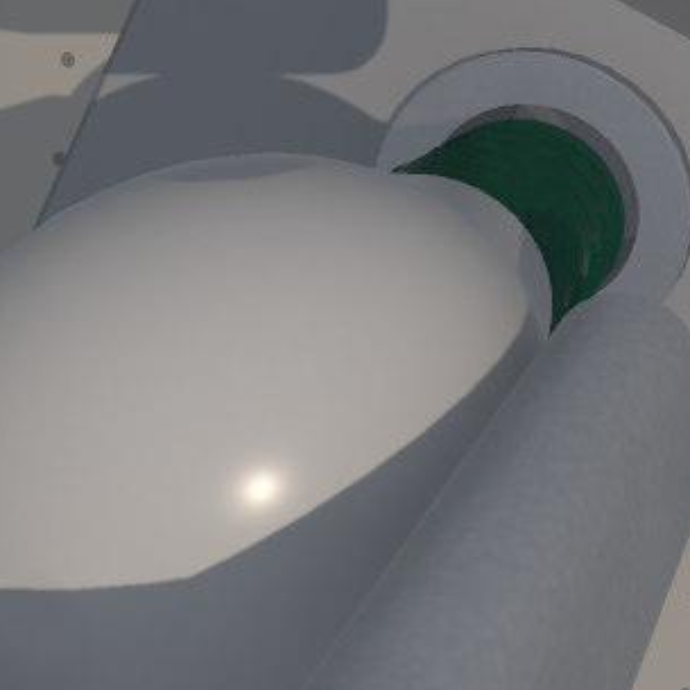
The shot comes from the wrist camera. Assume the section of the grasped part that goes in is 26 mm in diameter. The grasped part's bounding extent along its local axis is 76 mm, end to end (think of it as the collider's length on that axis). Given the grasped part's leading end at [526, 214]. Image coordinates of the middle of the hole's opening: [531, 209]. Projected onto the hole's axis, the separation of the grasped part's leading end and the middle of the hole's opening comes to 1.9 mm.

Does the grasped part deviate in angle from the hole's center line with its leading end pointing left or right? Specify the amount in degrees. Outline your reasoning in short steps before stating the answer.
Leading end at [526, 214]
50 mm back along its center line: [285, 409]
If it were straight, that would be at [286, 409]
The difference has a component of 1.4 px left
At about 12.1 px/mm, that's 1.4 / 12.1 = 0.1 mm
Its tail end leans asin(0.1 / 50) = 0° that way
Answer: 0 degrees
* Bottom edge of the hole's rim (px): [538, 311]
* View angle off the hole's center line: 28 degrees
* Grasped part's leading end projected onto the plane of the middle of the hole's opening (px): [532, 209]
